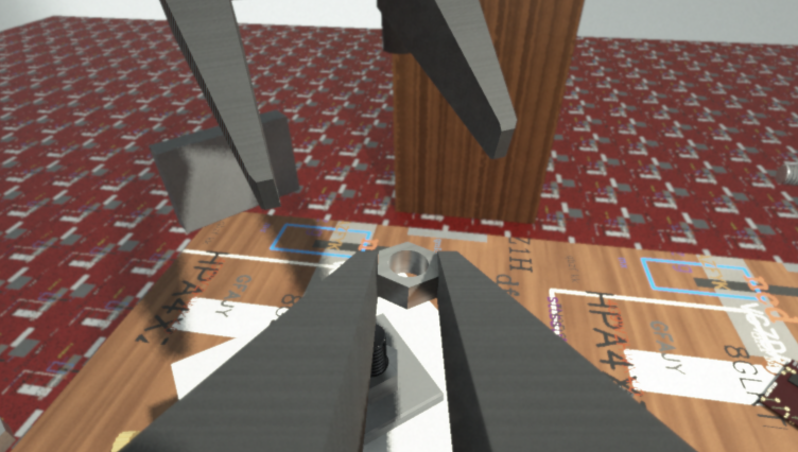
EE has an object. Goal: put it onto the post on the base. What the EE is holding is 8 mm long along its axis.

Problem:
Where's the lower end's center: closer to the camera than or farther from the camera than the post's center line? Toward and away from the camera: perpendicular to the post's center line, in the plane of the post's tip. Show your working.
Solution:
Lower end at (406, 286), post at (368, 335)
Gap along the axis ≈ 13.9 mm
Pushed straight on, it lands at (406, 319)
Its miss has a component of 13.4 px farther from the camera
Scale that way ≈ 2.63 px/mm
Offset = 13.4 / 2.63 = 5.1 mm
So: Farther

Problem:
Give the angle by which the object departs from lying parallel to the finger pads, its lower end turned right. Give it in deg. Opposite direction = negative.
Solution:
-3

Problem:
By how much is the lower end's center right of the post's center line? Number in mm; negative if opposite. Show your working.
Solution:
Lower end at (406, 286), post at (368, 335)
Gap along the axis ≈ 13.9 mm
Pushed straight on, it lands at (406, 319)
Its miss has a component of 38.3 px right
Scale that way ≈ 3.42 px/mm
Offset = 38.3 / 3.42 = 11.2 mm
So: 11.2

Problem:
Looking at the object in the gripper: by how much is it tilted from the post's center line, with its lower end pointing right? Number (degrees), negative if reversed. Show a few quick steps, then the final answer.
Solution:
Lower end at (406, 286)
10 mm back along its center line: (408, 258)
If it were straight, that would be at (406, 258)
The difference has a component of 2.2 px right
At about 3.79 px/mm, that's 2.2 / 3.79 = 0.6 mm
Its top leans asin(0.6 / 10) = 3° that way, so its lower end points left
So: -3
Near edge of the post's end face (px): (368, 348)
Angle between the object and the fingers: 72 degrees
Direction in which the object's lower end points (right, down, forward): [-0.06, 0.78, 0.63]
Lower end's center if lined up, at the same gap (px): (366, 301)
